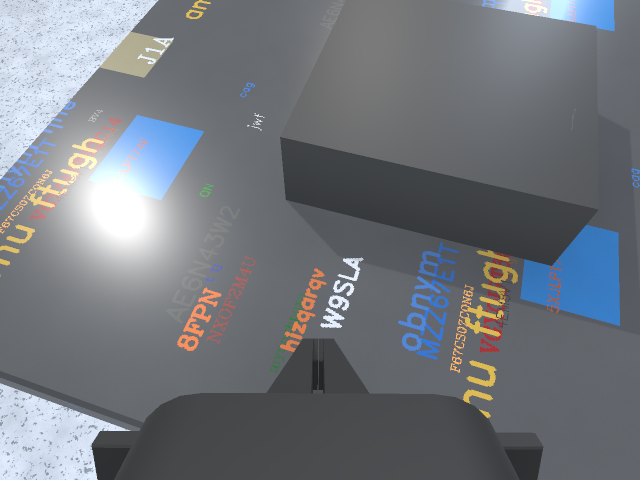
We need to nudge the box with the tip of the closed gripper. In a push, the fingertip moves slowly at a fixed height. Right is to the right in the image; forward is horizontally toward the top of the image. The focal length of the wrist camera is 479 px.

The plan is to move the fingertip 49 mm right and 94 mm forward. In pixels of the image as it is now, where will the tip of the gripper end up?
(421, 161)

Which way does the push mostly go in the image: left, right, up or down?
up

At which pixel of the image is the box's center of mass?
(443, 111)

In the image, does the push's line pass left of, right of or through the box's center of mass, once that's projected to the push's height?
Through it

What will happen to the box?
It slides along with almost no turn.

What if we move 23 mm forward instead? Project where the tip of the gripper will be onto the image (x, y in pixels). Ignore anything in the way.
(318, 296)

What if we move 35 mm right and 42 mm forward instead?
(402, 254)
